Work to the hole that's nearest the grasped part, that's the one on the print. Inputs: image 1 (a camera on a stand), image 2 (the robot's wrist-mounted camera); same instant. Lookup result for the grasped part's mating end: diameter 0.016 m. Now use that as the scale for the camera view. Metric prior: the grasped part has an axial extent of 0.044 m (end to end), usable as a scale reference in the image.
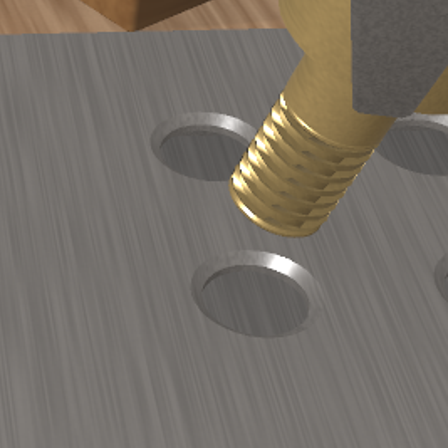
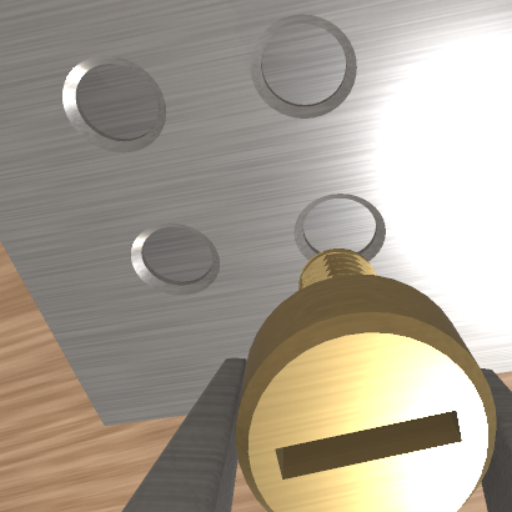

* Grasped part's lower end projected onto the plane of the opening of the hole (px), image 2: (335, 234)
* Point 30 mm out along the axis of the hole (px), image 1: (293, 137)
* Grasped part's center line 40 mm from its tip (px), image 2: (364, 421)
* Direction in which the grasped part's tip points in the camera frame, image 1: [-0.27, 0.62, 0.74]
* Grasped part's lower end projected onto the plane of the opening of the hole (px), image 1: (254, 288)
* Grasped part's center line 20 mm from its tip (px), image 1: (339, 102)
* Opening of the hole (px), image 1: (257, 292)
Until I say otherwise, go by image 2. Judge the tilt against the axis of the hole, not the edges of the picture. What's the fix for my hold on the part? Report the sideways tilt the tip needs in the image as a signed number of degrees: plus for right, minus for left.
4°
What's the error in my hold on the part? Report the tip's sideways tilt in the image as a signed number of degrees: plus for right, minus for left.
-4°
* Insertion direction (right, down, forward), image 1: [0.00, 0.71, 0.70]
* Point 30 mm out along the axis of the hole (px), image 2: (345, 331)
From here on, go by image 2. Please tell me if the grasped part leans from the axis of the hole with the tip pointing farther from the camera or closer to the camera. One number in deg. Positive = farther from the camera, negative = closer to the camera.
+16
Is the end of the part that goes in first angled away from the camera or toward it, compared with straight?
away
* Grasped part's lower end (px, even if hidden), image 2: (337, 284)
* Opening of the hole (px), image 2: (339, 233)
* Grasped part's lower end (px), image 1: (274, 202)
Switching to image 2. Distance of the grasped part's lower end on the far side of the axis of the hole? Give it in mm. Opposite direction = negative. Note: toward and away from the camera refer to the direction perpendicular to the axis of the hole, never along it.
+0.3
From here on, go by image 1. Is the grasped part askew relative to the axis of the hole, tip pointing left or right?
Left
